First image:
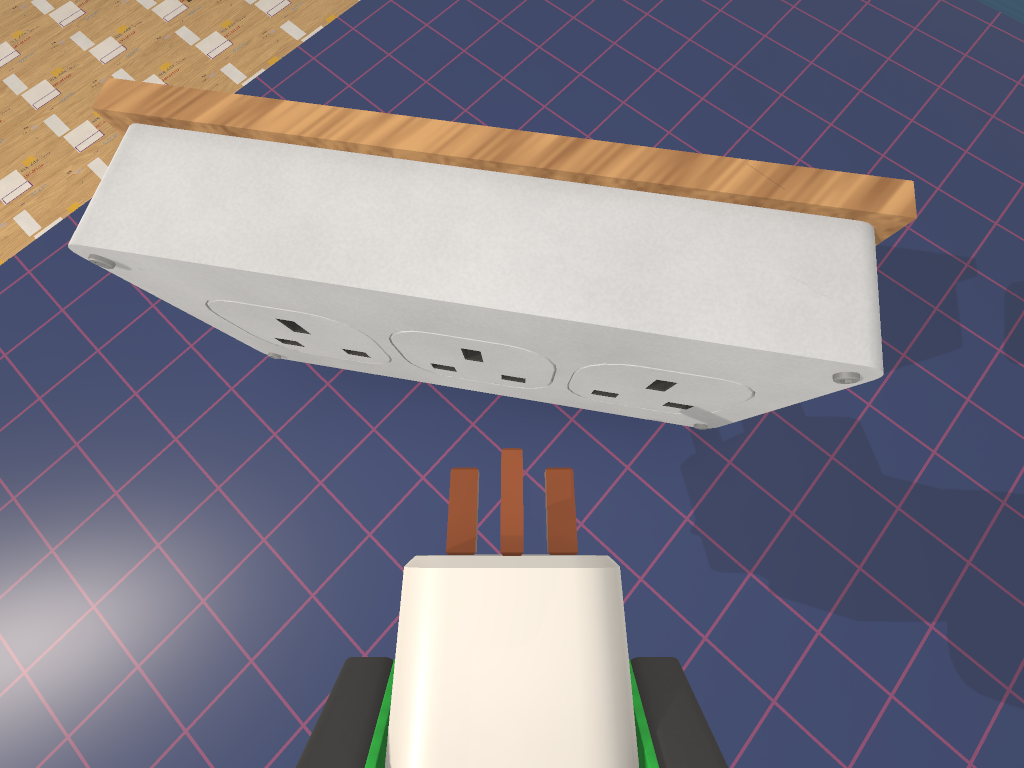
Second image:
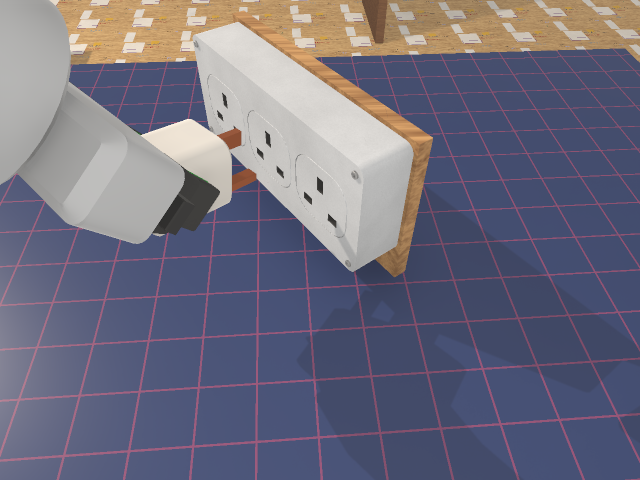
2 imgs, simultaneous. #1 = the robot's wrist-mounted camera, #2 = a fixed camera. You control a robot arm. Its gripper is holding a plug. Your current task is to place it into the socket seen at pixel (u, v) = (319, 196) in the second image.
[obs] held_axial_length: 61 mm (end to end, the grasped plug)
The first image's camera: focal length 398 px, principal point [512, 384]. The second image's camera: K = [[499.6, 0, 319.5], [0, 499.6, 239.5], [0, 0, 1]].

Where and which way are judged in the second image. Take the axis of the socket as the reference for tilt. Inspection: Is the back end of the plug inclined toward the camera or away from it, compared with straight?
The back end is inclined 13° toward the camera.

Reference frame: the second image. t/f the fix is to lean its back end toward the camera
false

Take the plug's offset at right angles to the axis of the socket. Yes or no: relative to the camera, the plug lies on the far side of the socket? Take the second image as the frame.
Yes

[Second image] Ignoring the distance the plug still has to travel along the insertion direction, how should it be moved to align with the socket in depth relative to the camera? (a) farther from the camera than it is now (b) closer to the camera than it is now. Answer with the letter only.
b

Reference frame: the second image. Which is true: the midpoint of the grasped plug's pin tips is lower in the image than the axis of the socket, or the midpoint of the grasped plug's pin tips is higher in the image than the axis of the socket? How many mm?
higher, 39.9 mm

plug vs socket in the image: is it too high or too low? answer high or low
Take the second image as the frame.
high
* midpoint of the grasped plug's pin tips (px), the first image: [511, 460]
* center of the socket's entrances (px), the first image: [651, 392]
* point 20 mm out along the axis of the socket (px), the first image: [645, 464]
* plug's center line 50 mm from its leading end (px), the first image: [511, 760]
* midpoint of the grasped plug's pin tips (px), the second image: [239, 149]
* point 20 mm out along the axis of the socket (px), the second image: [288, 212]
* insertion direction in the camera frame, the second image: [0.80, -0.44, 0.41]
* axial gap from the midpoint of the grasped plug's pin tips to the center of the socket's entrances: 26.4 mm
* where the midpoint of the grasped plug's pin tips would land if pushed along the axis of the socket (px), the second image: [281, 131]
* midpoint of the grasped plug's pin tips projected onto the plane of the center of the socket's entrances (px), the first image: [531, 346]

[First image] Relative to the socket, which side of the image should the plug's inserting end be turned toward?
Right
